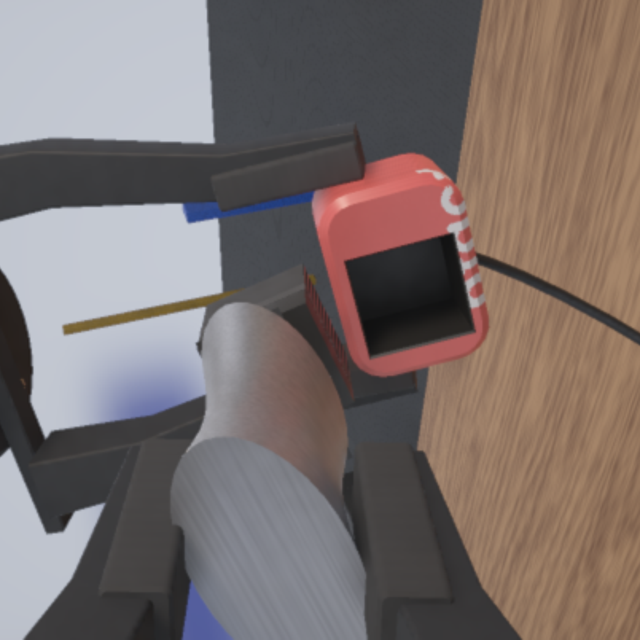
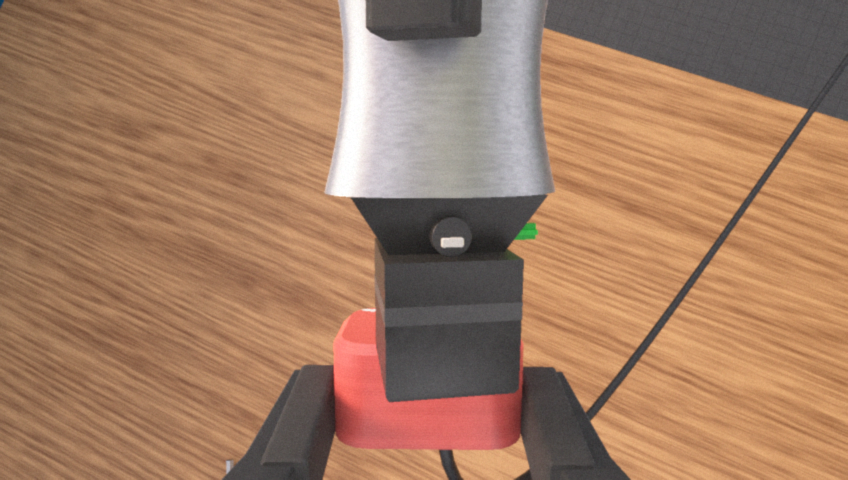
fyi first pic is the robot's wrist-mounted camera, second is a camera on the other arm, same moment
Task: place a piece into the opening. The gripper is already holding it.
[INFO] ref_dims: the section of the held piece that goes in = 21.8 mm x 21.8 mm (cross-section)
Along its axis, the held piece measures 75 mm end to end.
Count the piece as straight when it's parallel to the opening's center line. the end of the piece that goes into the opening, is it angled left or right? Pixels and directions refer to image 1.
right
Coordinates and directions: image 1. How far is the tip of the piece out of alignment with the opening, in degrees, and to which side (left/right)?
1.6 degrees, right
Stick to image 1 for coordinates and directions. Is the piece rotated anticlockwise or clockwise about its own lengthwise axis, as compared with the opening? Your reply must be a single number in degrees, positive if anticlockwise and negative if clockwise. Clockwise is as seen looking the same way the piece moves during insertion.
9.8
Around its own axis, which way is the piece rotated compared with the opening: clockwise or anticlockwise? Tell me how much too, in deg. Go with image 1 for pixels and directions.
Anticlockwise, 9.8°
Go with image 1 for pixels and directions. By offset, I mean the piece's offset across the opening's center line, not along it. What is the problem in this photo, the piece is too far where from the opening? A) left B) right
A
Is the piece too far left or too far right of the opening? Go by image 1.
left
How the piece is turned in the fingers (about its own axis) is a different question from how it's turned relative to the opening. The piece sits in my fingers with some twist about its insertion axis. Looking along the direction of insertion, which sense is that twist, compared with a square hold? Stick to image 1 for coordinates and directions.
Counterclockwise
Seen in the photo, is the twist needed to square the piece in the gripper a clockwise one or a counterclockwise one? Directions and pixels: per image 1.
It's a clockwise twist.
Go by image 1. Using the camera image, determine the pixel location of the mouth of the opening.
(410, 297)
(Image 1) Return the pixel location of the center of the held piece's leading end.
(276, 327)
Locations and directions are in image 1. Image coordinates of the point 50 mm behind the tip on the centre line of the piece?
(275, 456)
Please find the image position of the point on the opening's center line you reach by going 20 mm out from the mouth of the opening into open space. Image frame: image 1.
(429, 335)
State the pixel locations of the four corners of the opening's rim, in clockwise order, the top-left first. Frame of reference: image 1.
(346, 262), (452, 234), (473, 331), (371, 357)
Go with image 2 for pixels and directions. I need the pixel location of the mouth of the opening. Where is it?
(443, 324)
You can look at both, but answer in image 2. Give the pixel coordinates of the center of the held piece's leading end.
(440, 370)
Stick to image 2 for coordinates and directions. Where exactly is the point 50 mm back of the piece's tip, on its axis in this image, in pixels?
(443, 83)
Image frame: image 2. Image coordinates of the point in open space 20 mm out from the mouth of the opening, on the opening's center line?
(444, 239)
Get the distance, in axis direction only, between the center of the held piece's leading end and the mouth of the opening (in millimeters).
0.5 mm
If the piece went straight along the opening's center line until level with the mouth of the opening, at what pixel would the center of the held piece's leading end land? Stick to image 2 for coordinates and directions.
(440, 373)
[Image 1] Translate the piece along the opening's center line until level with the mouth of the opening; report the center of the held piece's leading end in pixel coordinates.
(276, 326)
